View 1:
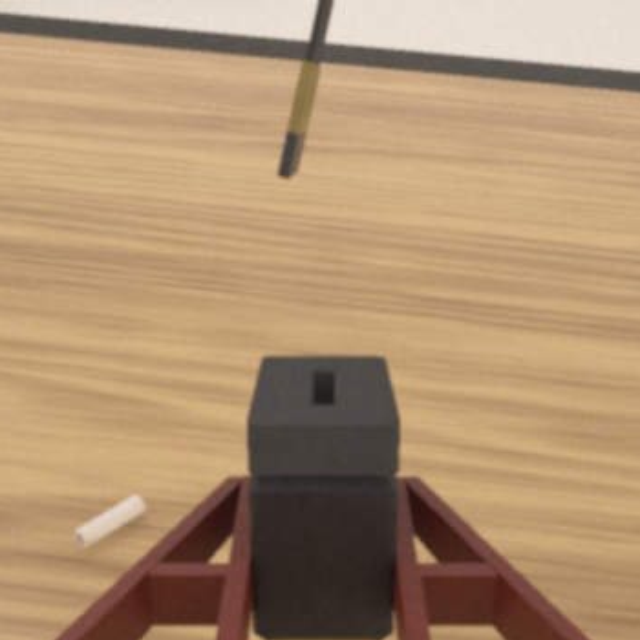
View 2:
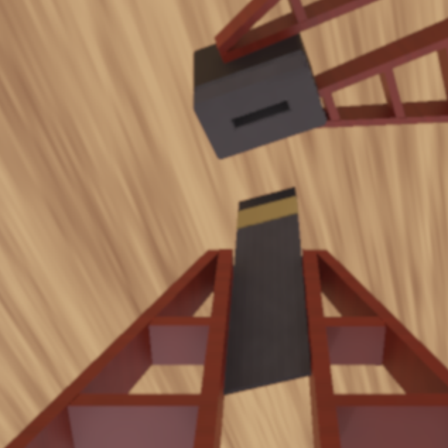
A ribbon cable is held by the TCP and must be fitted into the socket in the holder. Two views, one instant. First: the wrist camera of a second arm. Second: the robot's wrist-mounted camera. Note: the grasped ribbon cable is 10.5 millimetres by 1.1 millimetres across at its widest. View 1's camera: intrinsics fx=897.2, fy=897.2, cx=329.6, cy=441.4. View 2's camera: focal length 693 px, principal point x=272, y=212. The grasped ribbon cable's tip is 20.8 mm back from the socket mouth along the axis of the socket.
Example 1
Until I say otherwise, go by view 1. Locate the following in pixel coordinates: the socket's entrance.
x=323, y=386
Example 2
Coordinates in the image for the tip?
x=287, y=174
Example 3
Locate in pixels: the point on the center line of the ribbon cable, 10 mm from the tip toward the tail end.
x=312, y=65
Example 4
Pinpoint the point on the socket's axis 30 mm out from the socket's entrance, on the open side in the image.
x=324, y=70
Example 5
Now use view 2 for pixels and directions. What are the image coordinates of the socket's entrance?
x=260, y=115
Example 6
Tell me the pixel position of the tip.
x=267, y=196
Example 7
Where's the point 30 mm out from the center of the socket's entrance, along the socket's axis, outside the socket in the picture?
x=274, y=213
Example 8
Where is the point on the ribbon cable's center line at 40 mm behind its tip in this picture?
x=267, y=334
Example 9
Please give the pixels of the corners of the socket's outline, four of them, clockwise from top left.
x=231, y=120, x=287, y=101, x=290, y=110, x=235, y=129
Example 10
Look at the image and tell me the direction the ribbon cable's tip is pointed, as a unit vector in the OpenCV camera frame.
[0.00, -0.46, 0.89]
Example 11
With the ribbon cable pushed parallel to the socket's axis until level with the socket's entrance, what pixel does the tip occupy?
x=259, y=131
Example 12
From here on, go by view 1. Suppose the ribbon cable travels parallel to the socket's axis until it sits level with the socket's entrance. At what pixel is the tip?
x=290, y=381
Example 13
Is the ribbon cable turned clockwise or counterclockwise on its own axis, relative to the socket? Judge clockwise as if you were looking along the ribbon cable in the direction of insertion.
Clockwise
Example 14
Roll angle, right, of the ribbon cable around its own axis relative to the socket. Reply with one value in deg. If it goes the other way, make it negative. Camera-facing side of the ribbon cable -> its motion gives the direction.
-3
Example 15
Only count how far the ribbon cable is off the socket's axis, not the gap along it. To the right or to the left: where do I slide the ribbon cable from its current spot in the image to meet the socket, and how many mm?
To the right, 3 mm
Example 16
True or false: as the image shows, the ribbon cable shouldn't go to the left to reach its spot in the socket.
True
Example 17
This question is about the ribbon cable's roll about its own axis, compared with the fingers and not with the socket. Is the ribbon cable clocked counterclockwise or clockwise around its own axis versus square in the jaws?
Counterclockwise
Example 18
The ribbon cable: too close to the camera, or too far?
Too far
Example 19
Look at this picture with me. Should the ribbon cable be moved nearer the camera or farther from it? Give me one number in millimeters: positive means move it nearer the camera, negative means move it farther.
+2 mm
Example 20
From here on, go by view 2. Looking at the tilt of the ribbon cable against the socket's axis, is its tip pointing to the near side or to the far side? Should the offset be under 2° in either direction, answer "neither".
Far side
